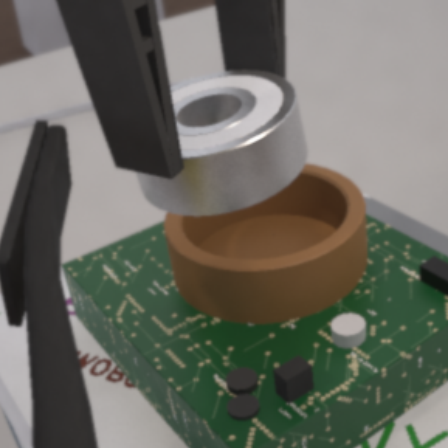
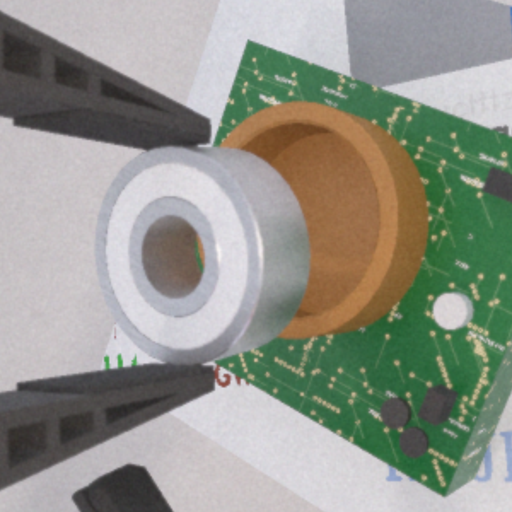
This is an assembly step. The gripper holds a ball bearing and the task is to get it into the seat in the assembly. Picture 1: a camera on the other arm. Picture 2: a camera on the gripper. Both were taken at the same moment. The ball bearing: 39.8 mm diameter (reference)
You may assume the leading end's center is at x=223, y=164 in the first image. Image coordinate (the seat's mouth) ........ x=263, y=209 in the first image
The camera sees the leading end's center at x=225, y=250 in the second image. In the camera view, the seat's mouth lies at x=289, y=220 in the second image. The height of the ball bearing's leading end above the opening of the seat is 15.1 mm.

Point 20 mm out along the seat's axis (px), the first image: x=254, y=136
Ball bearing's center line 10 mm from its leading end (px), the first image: x=213, y=127
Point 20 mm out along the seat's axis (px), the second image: x=231, y=214
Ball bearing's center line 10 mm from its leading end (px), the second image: x=189, y=255
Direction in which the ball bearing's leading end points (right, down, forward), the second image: [0.48, -0.10, 0.87]
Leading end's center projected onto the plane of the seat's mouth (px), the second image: x=268, y=252
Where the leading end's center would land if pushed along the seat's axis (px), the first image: x=231, y=219
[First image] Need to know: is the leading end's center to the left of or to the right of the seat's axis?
Left
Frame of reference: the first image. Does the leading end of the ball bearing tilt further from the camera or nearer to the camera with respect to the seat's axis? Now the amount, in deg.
Further, 3 degrees
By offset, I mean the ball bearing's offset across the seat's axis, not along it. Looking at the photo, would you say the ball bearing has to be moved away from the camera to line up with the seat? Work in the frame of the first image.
Yes
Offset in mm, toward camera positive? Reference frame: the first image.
2.3 mm
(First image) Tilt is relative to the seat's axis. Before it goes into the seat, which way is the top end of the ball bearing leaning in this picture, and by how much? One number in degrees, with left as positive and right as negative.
6°
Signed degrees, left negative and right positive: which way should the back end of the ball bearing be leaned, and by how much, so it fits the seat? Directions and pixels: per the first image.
+6°
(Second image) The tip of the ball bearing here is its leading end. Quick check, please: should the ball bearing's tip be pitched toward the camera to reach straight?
No
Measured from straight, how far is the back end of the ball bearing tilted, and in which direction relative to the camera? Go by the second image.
2°, away from the camera
